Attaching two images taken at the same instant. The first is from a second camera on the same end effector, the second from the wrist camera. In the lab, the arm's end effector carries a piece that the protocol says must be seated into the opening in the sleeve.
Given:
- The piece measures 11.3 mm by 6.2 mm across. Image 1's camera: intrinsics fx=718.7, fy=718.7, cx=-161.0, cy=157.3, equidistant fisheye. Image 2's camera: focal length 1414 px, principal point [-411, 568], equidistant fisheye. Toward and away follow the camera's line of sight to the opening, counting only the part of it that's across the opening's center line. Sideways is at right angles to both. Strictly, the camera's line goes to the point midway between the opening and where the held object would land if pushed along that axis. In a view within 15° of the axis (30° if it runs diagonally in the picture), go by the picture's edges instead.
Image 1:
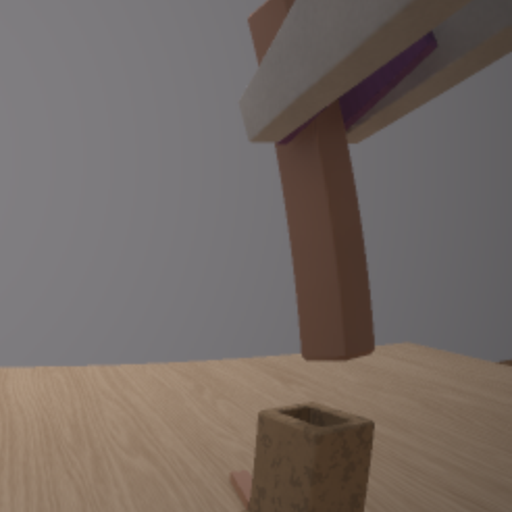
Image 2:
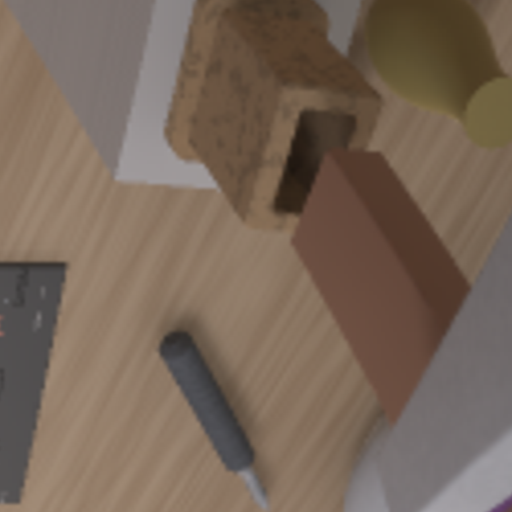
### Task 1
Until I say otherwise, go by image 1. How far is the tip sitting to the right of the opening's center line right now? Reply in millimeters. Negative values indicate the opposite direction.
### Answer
2.9
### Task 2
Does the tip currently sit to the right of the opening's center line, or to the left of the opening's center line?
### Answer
right
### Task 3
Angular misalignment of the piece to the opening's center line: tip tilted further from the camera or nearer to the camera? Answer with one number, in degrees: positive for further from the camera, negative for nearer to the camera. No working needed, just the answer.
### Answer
-3.6
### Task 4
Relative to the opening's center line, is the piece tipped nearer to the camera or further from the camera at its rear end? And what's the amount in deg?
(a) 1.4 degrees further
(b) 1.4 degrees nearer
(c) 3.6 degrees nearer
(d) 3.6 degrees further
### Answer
d
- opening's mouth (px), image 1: [315, 415]
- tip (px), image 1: [337, 357]
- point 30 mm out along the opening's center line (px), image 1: [319, 210]
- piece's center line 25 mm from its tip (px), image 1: [318, 188]
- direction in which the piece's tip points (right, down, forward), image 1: [0.05, 0.97, -0.24]
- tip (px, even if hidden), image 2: [332, 194]
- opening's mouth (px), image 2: [315, 164]
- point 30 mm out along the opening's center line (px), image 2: [451, 350]
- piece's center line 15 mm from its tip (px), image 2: [401, 305]
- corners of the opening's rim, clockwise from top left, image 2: [302, 109], [359, 116], [326, 217], [271, 211]
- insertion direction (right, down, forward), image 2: [0.00, -0.71, 0.70]
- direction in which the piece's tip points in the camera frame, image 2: [-0.05, -0.79, 0.61]
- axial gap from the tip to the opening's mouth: 8.6 mm
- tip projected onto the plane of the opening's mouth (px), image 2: [297, 148]
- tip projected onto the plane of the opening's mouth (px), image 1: [334, 415]
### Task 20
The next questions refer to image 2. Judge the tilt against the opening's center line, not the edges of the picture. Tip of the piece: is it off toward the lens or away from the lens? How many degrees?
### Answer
Toward the lens, 7.1°
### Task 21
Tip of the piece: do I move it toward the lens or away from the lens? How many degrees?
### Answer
Away from the lens, 7.1°
